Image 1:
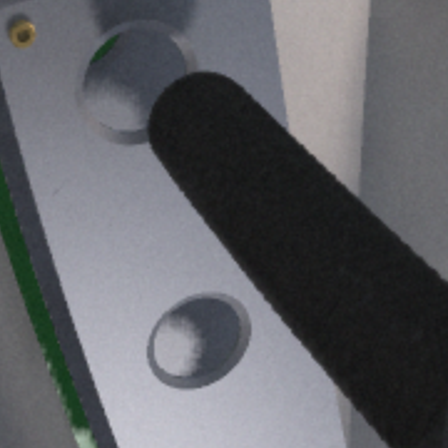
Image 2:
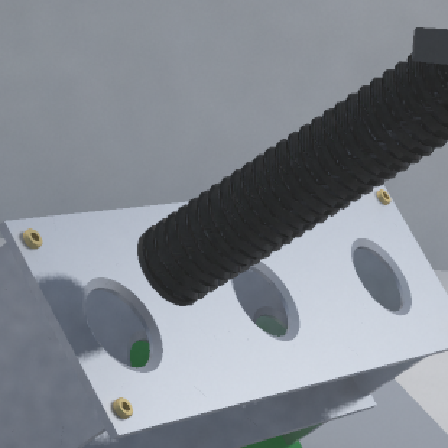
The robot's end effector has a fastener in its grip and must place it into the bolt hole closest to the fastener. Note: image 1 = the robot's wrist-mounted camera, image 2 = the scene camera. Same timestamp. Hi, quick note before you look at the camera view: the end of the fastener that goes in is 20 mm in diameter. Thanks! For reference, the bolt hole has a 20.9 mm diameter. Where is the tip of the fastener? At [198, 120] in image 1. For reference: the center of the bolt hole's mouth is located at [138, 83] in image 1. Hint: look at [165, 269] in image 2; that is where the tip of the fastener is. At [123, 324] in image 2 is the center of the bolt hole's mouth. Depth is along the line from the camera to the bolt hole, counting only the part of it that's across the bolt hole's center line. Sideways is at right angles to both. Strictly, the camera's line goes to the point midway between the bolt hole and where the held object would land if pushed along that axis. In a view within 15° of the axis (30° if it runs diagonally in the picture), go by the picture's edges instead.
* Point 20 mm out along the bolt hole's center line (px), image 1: [178, 123]
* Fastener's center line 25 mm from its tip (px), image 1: [251, 181]
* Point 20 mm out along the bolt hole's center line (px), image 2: [184, 279]
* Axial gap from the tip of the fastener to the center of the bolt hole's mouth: 14.8 mm
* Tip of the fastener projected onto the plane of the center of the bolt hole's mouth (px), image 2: [121, 302]
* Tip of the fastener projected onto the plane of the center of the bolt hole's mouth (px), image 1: [167, 92]
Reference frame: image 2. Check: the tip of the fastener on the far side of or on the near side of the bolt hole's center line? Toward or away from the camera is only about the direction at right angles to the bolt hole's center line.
Far side
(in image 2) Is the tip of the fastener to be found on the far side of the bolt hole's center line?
Yes
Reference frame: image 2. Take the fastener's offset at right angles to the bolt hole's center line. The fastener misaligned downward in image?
No
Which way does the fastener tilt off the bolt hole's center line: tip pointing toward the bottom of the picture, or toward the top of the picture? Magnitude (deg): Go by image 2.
3 degrees up
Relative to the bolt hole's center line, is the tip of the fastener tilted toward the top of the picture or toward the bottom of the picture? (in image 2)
Up
